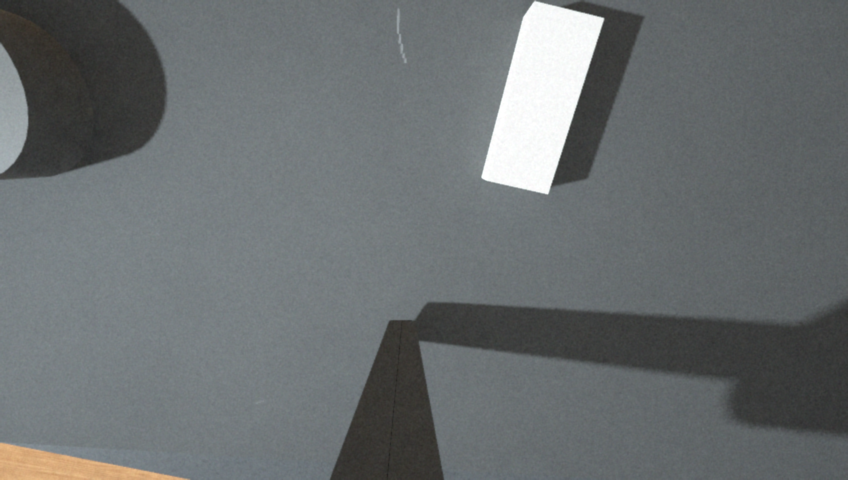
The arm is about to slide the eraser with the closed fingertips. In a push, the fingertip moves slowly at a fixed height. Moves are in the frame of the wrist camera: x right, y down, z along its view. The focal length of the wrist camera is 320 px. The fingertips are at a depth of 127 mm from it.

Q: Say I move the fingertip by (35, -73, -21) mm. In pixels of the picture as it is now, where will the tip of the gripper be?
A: (506, 127)

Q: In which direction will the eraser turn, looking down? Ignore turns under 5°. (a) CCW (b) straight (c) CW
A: c

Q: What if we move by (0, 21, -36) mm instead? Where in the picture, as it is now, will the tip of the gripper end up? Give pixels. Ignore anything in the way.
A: (395, 440)

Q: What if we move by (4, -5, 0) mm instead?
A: (412, 316)
